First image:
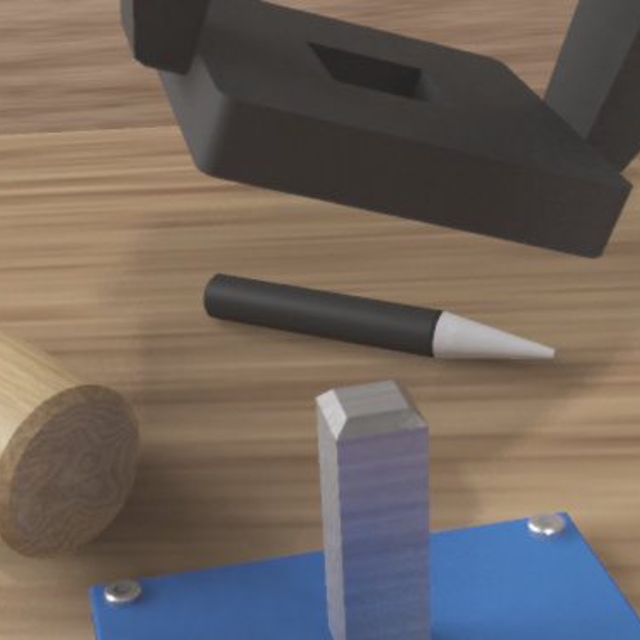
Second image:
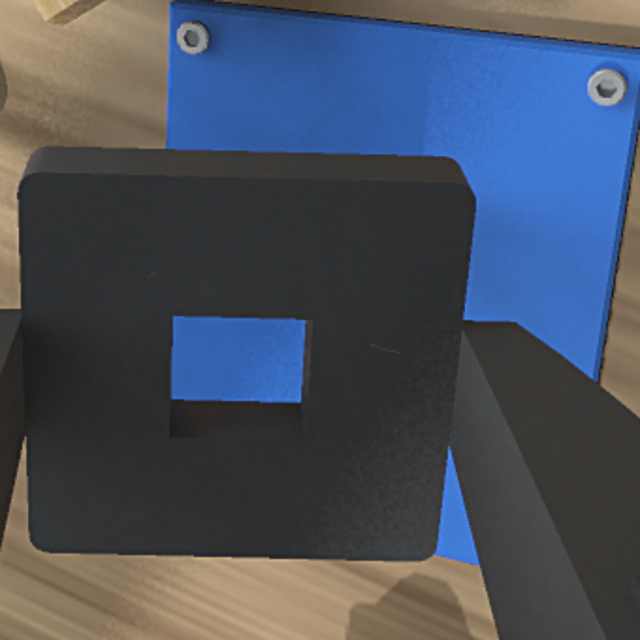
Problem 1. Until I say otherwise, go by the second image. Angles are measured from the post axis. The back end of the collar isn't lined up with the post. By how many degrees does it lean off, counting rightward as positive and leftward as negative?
+21°
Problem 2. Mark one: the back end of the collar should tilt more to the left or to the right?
left
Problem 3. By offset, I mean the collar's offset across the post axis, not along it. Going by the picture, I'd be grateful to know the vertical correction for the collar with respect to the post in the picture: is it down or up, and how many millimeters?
Down, 5.8 mm
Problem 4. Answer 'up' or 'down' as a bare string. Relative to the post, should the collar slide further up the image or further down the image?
down
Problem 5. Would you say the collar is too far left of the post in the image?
No
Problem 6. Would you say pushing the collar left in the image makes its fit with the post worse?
No
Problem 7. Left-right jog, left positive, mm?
0.9 mm
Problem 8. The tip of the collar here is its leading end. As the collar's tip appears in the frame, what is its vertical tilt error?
Tip tilted up
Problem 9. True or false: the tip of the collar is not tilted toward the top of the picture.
False
